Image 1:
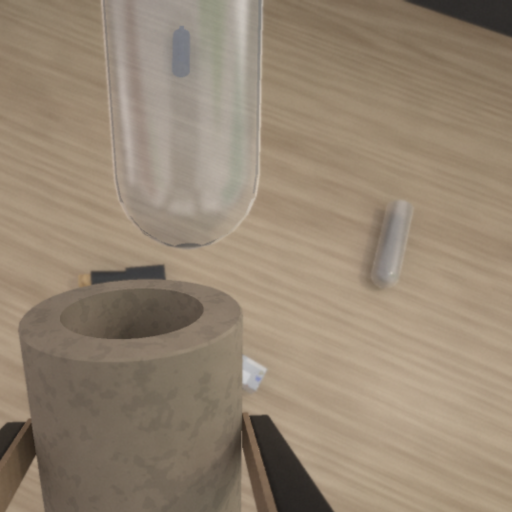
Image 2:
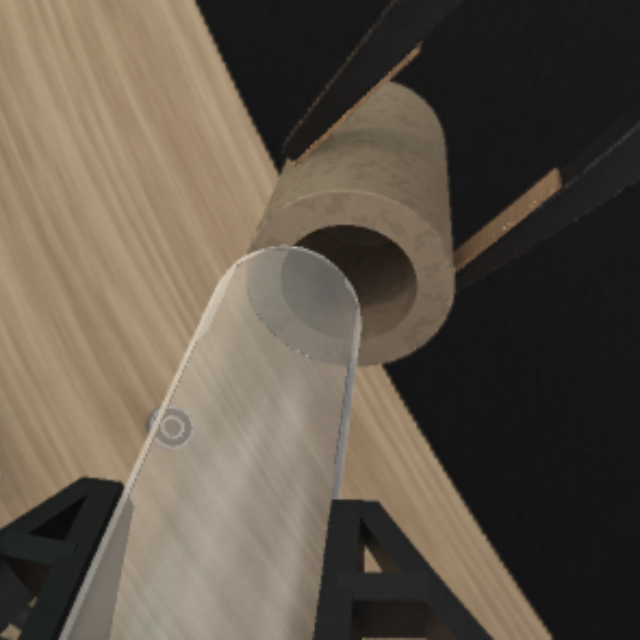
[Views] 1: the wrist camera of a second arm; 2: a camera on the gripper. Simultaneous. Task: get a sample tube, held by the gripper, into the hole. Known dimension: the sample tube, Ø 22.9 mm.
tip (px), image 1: [188, 246]
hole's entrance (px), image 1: [132, 310]
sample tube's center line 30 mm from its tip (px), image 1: [183, 45]
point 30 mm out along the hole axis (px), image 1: [120, 125]
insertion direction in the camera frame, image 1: [0.03, 0.95, 0.30]
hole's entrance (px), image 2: [348, 284]
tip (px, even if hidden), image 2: [295, 283]
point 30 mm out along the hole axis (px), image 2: [331, 386]
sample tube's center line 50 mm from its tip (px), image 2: [234, 499]
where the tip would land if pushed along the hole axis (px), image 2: [304, 252]
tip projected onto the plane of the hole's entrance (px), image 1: [190, 307]
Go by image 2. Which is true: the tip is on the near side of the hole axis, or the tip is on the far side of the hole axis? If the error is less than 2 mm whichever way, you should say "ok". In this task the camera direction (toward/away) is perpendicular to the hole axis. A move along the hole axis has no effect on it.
near side
